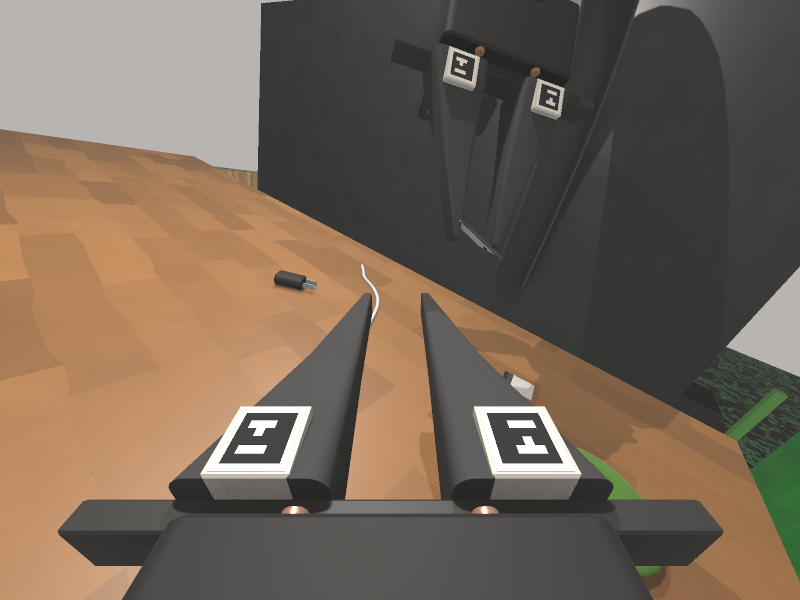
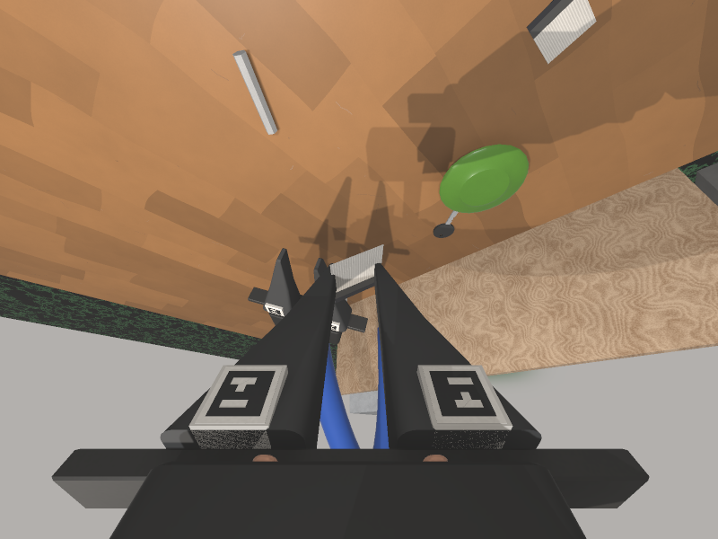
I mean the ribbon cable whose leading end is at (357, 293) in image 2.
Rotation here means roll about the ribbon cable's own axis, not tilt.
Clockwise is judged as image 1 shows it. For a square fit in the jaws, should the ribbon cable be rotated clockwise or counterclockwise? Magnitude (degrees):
Counterclockwise, 28 degrees
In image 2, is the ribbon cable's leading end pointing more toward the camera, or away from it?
Away
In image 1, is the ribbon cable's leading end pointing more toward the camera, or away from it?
Toward
